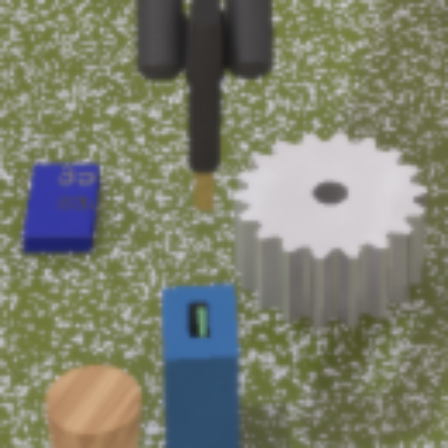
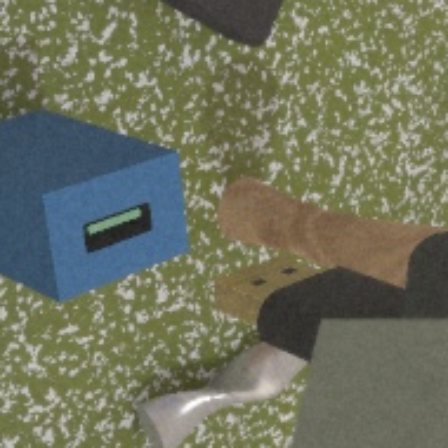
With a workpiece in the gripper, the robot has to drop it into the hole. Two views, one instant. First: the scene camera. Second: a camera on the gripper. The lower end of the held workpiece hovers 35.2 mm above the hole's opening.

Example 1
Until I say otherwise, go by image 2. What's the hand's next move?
Tilt the workpiece's tail end 2° further from the camera, pivoting on its tip. Move the workpiece 3.4 mm further from the camera. Then slide it straight in.

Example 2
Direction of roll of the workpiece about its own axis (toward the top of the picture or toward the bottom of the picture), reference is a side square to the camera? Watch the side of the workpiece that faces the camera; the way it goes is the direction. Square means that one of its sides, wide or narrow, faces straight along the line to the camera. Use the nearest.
down

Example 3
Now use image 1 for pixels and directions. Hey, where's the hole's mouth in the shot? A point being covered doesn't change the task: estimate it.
(198, 319)

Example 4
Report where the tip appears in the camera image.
(203, 195)

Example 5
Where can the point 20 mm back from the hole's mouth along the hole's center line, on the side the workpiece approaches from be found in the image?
(197, 254)

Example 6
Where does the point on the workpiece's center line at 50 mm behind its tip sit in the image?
(205, 16)

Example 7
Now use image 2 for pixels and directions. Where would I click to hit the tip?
(248, 281)

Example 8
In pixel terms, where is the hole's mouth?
(118, 227)

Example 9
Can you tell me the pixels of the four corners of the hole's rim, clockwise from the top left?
(82, 224), (149, 201), (152, 230), (86, 254)

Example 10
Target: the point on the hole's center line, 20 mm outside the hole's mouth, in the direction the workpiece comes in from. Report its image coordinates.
(198, 258)

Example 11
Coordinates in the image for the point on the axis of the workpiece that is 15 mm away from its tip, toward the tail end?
(320, 310)

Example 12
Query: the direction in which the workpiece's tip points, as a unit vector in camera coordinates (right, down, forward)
[-0.74, -0.21, 0.64]

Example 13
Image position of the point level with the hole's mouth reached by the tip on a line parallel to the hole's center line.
(101, 223)

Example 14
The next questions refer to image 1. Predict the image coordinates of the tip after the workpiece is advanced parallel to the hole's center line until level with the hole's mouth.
(205, 311)

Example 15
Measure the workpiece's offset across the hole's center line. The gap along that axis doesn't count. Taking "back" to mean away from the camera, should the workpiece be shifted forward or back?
forward

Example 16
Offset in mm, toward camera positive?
-3.0 mm
